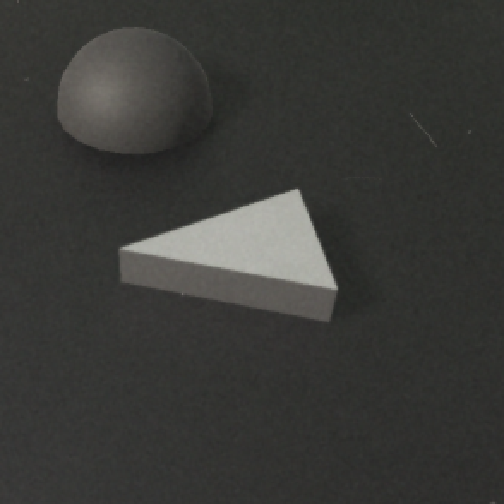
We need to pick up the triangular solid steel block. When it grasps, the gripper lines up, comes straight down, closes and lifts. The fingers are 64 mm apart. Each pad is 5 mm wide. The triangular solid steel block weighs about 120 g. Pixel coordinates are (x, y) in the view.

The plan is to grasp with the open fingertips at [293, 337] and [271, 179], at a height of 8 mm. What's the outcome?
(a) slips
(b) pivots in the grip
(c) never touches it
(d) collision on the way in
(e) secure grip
e
